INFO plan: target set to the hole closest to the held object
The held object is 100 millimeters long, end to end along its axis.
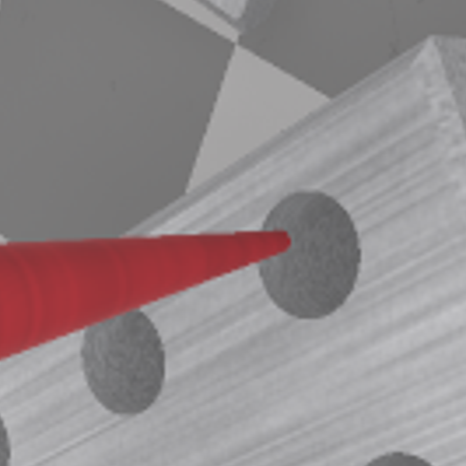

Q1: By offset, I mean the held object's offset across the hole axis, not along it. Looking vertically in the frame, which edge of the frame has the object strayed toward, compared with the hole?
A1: The top edge

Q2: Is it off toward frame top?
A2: Yes

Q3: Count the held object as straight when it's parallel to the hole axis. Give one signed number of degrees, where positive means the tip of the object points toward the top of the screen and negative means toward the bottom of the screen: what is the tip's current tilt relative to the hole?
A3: 4

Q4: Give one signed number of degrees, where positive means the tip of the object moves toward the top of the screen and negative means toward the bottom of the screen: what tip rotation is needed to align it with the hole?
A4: -4

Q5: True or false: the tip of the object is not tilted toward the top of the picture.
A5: False

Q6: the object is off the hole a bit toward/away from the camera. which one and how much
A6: away, 2.1 mm

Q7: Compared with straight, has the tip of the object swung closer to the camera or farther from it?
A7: closer

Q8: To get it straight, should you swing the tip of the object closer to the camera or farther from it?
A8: farther

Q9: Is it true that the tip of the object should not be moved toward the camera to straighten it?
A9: Yes
